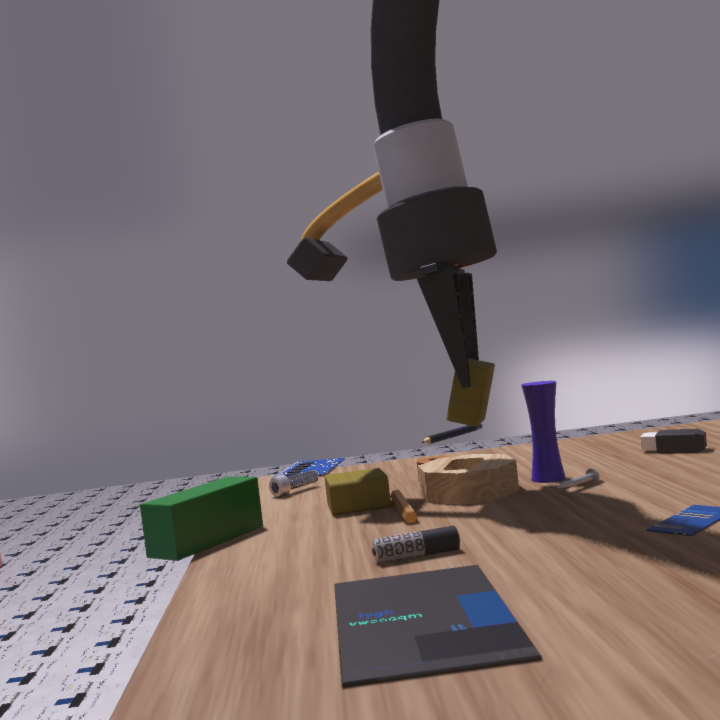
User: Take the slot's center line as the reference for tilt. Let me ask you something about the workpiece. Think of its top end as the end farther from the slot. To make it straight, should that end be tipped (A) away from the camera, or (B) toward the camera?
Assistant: A

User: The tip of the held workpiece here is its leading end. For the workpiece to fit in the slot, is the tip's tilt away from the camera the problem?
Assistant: Yes

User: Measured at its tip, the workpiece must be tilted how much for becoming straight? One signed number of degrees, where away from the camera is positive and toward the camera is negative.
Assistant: -3.1°

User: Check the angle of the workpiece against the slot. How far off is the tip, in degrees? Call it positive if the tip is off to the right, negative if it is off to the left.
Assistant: -16.1°

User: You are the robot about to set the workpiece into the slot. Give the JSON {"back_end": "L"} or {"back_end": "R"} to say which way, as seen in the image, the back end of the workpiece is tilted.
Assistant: {"back_end": "R"}

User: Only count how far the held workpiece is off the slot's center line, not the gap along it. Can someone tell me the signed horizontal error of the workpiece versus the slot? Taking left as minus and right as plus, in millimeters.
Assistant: +5.1 mm

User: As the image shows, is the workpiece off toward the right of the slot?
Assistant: Yes

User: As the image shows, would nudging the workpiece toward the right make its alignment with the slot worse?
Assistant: Yes
